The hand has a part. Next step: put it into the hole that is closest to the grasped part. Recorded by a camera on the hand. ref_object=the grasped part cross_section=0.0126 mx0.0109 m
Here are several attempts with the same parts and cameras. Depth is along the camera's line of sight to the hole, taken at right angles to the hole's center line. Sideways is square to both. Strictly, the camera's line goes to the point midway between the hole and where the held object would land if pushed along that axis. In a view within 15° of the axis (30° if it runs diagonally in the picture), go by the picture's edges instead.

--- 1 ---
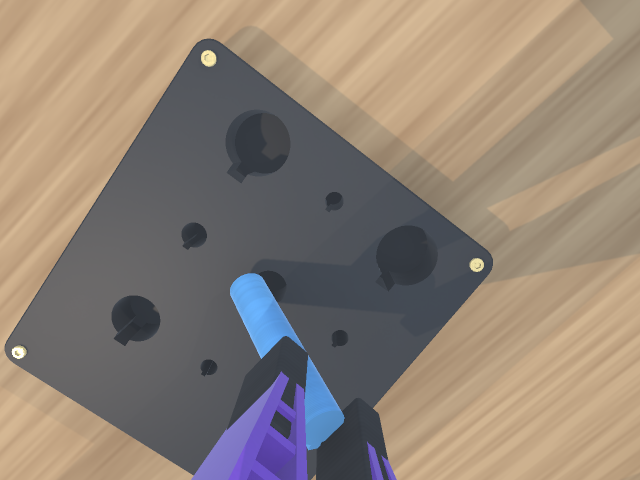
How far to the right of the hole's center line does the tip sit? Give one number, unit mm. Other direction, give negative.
-5.9
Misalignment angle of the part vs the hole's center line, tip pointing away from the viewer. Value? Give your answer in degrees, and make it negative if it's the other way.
-9
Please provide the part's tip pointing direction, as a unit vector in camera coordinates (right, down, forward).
[-0.43, -0.54, 0.72]

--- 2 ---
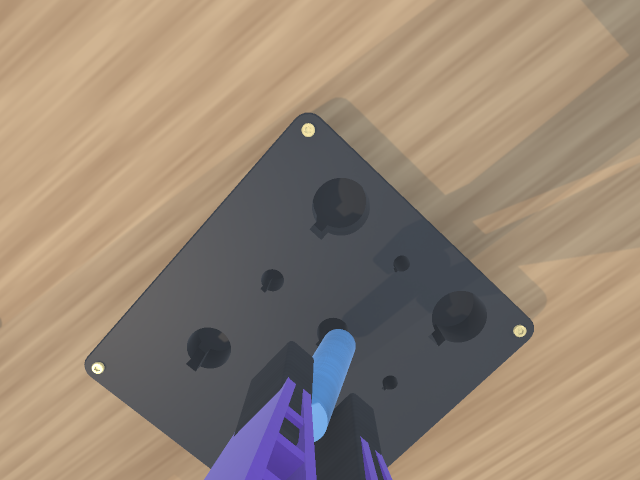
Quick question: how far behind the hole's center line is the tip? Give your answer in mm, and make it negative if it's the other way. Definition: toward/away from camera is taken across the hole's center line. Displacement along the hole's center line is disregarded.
-0.4
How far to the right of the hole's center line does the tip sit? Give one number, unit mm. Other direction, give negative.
1.8
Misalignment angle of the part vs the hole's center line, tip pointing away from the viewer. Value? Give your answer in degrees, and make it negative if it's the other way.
7
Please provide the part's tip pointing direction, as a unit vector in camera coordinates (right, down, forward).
[0.19, -0.13, 0.97]

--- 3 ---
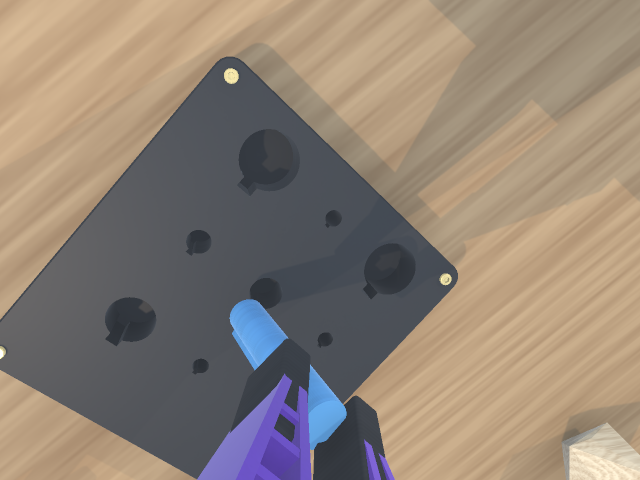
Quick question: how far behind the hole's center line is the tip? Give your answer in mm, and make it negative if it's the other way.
0.9
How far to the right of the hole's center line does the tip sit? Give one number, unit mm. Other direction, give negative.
-7.3
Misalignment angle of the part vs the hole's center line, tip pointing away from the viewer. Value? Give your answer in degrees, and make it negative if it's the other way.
-7
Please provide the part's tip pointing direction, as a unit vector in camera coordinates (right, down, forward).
[-0.46, -0.34, 0.82]

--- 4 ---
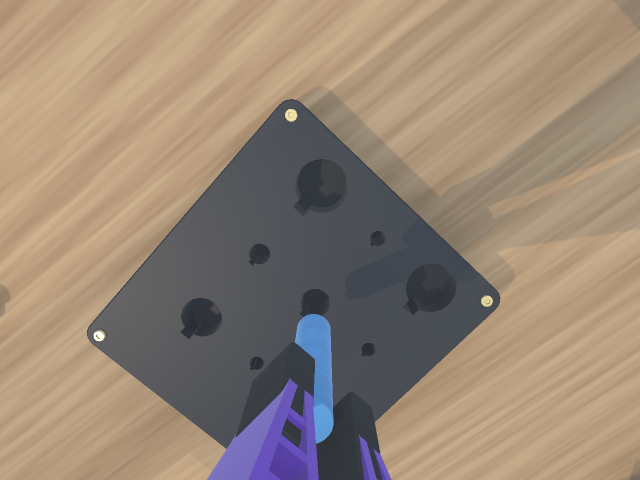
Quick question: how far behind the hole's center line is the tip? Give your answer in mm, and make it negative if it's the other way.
0.0
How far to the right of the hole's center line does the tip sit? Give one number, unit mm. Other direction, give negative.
0.0
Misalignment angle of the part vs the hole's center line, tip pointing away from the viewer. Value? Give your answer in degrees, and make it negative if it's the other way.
0
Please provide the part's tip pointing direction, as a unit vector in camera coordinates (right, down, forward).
[0.01, -0.23, 0.97]

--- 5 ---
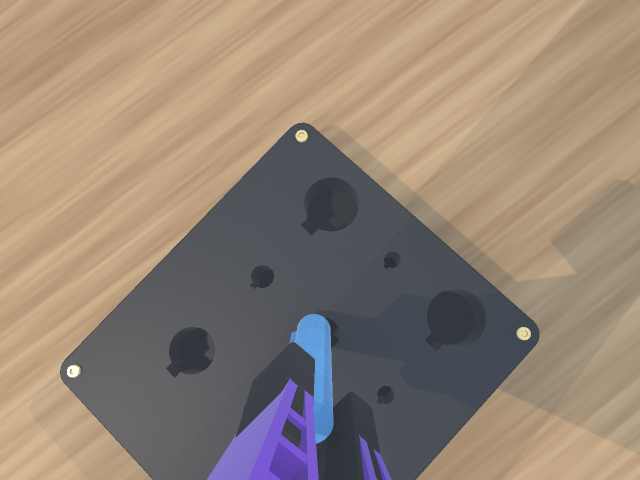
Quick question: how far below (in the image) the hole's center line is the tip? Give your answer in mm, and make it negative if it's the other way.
-1.5
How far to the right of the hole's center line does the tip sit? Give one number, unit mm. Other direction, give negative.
-2.7
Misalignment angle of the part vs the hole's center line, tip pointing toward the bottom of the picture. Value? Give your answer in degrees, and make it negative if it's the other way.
-21
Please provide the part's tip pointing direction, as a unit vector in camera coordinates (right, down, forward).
[0.01, -0.23, 0.97]

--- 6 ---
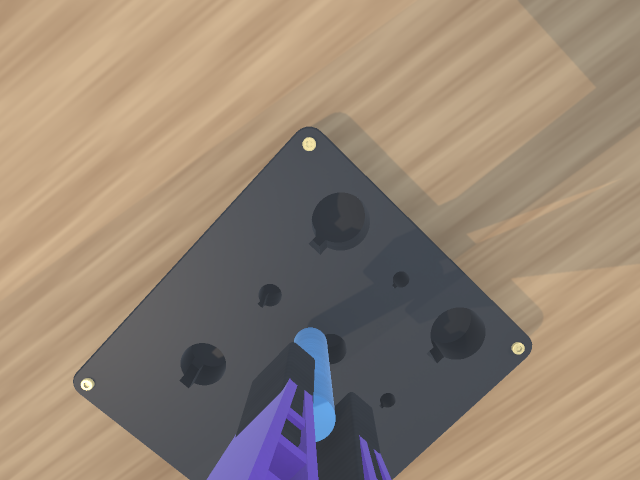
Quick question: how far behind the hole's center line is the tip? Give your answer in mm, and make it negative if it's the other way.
-5.3
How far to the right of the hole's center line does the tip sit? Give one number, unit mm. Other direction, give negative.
-6.7
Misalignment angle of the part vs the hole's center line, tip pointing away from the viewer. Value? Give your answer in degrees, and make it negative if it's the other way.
4
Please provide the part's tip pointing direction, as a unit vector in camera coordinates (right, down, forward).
[-0.02, -0.13, 0.99]

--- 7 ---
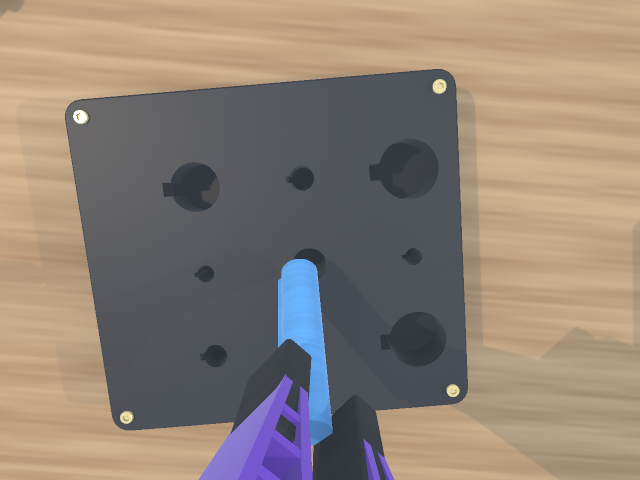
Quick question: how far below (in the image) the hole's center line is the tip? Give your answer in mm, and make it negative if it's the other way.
0.5
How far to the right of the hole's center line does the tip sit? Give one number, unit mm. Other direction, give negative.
-2.9
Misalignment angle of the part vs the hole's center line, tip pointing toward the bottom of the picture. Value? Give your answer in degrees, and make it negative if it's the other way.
-33
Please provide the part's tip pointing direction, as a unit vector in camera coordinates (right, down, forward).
[-0.07, -0.66, 0.75]
